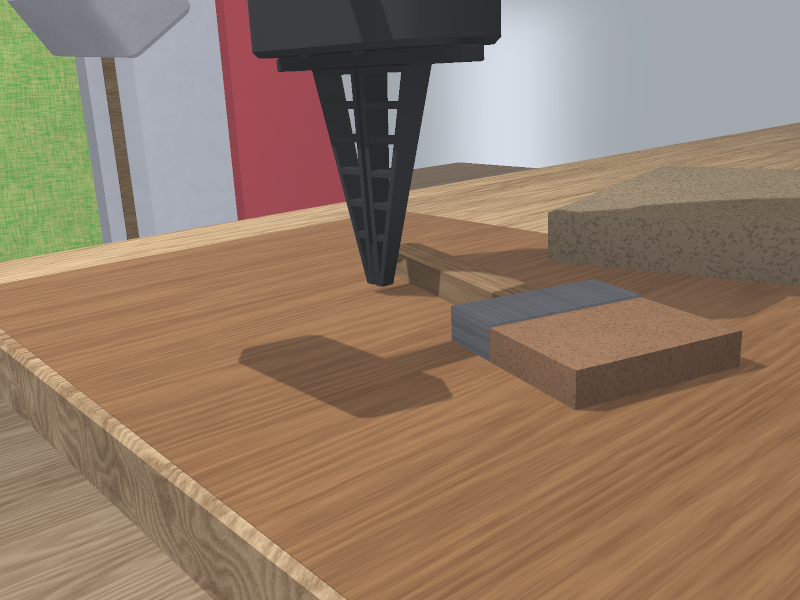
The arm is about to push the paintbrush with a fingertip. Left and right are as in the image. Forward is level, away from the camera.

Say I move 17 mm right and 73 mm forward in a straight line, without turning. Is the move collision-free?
No.
